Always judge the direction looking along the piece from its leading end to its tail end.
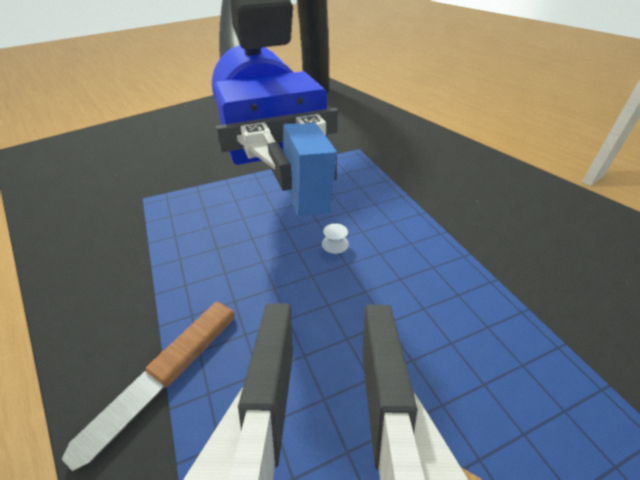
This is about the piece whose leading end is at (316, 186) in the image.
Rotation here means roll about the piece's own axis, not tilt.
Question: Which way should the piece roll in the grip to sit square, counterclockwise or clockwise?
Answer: counterclockwise
